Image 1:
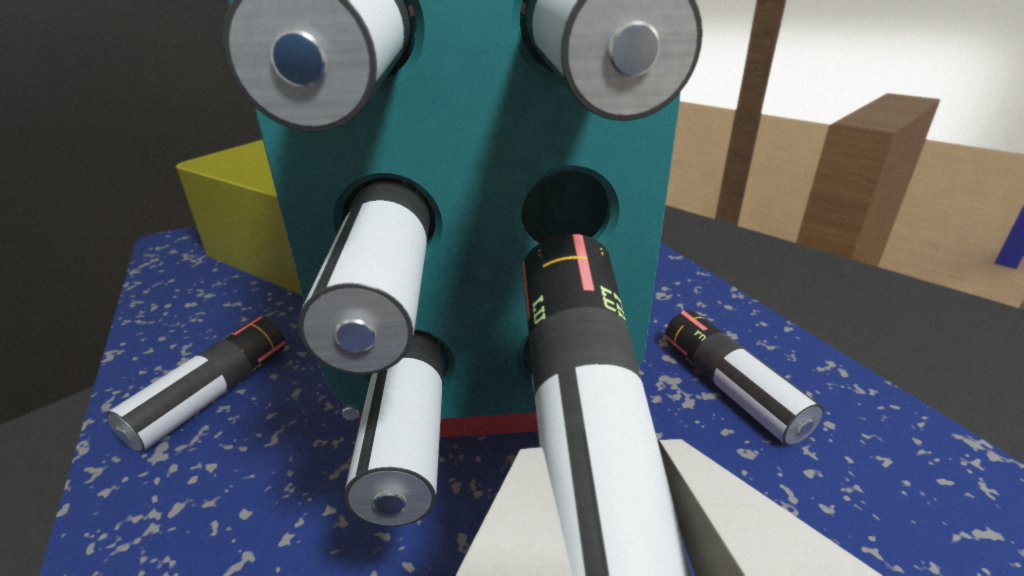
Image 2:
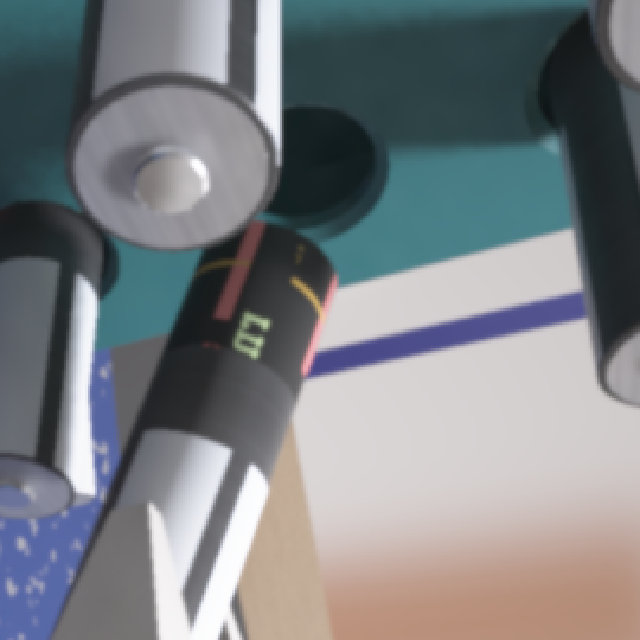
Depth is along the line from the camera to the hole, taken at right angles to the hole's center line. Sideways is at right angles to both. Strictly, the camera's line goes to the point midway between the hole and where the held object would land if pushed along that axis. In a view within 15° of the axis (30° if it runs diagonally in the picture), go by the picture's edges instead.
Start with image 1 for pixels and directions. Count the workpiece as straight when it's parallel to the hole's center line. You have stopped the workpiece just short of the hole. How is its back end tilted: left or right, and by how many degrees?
Left, 7°

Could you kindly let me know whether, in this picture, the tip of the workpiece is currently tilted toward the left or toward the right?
The tip is tilted toward the right.

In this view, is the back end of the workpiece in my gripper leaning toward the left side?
Yes

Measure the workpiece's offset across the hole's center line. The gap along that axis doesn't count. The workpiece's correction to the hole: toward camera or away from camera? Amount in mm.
Toward camera, 1.9 mm.

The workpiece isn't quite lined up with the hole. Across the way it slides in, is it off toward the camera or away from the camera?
away

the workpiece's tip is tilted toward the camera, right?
yes

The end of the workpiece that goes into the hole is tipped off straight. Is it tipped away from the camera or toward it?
toward

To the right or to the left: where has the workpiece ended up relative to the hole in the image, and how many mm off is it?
To the left, 4.0 mm

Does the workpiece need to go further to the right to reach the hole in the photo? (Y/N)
Y

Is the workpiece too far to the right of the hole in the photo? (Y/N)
N
